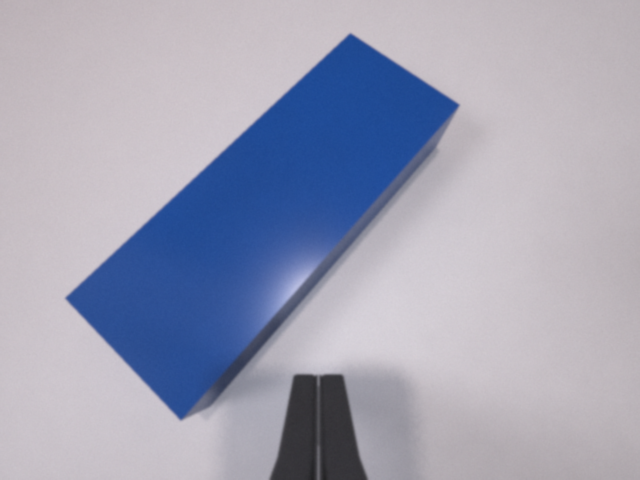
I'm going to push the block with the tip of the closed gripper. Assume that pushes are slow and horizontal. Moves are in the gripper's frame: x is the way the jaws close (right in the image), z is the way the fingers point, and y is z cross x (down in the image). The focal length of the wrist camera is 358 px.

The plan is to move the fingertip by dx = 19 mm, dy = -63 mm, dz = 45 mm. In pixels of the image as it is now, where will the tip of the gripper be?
[365, 178]

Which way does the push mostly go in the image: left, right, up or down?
up

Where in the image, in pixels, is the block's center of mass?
[284, 208]

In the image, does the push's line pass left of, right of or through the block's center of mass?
Right of it

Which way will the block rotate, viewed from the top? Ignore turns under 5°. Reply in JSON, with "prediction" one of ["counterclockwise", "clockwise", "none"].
{"prediction": "counterclockwise"}
